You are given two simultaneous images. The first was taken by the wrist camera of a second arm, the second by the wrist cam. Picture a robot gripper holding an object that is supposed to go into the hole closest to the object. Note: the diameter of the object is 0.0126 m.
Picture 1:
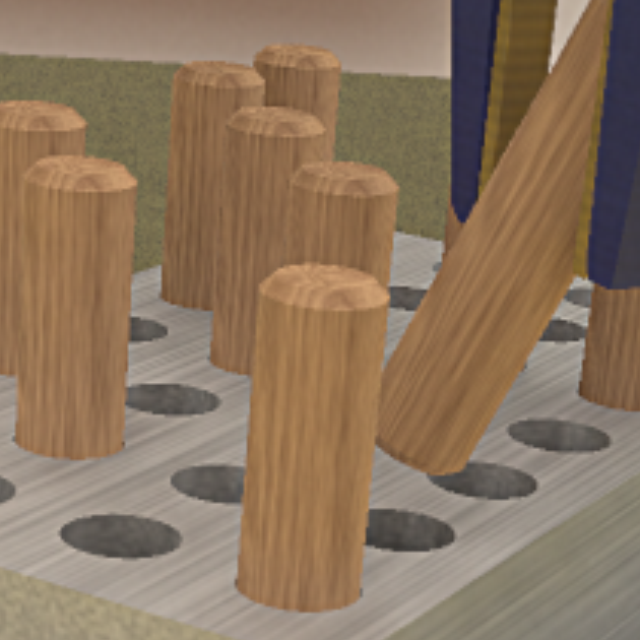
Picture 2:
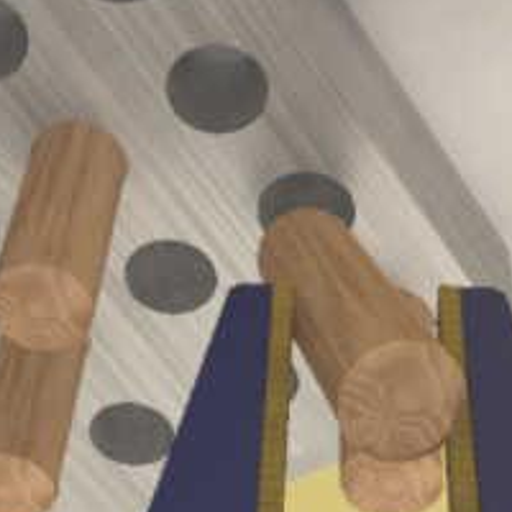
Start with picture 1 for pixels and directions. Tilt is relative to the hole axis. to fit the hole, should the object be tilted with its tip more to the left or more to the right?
right
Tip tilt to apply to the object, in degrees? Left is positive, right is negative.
-23°
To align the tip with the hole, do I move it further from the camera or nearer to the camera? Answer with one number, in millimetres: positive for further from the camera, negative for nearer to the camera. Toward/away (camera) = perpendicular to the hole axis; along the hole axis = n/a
0
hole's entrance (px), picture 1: [396, 530]
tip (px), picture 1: [405, 450]
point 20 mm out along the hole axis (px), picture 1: [415, 351]
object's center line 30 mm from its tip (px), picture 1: [548, 201]
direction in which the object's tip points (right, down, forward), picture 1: [-0.45, 0.78, 0.42]
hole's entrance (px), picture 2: [306, 212]
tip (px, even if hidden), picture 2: [304, 253]
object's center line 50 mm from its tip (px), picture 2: [403, 404]
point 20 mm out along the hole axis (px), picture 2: [301, 307]
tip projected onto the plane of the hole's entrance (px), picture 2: [306, 212]
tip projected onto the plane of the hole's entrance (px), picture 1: [397, 529]
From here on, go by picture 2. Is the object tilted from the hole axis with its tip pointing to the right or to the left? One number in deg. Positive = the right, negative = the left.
-12
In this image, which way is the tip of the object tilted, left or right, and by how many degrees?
Left, 12 degrees
